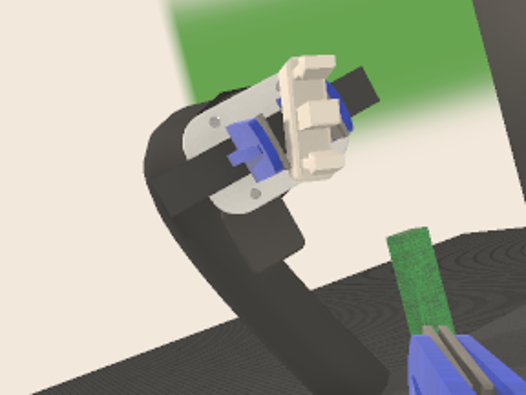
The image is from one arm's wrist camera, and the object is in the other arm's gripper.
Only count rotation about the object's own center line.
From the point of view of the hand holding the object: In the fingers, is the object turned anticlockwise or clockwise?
Anticlockwise

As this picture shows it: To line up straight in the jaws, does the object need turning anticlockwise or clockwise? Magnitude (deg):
Anticlockwise, 23°

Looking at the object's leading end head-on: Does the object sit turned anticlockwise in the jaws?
No
